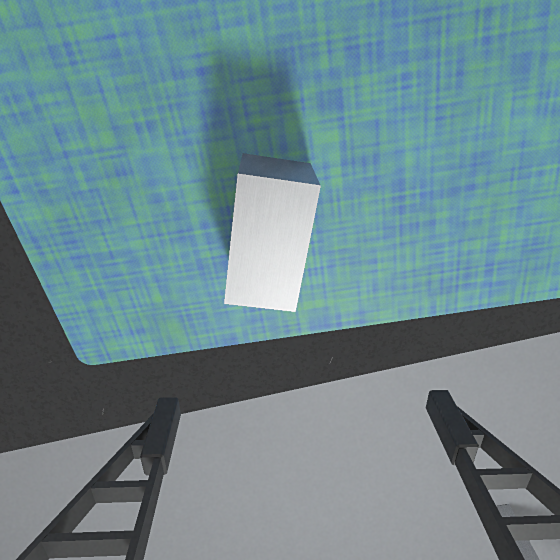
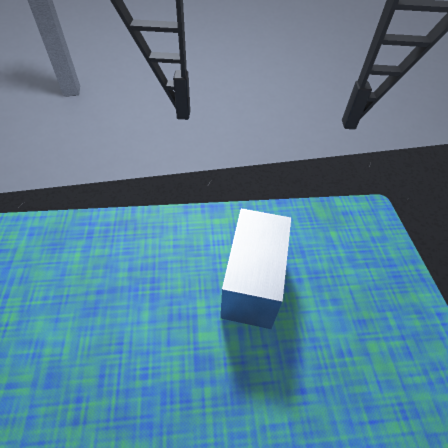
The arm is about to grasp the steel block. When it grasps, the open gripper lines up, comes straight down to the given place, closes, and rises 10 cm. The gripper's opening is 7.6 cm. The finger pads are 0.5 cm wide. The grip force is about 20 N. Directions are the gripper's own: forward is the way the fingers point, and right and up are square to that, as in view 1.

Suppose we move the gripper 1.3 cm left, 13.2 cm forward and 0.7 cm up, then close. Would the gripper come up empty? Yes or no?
No

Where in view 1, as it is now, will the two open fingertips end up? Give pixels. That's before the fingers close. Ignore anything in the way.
[197, 229] and [327, 227]

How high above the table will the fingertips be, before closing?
2.8 cm

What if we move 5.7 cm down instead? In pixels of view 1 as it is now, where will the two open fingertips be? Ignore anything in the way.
[198, 519] and [402, 511]

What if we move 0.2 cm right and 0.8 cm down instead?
[190, 423] and [429, 416]

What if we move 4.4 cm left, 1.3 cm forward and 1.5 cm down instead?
[65, 414] and [284, 408]

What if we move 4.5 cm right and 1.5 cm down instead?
[323, 436] and [552, 429]

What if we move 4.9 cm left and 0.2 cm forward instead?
[19, 405] and [267, 398]

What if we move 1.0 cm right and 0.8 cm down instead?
[216, 424] and [454, 417]
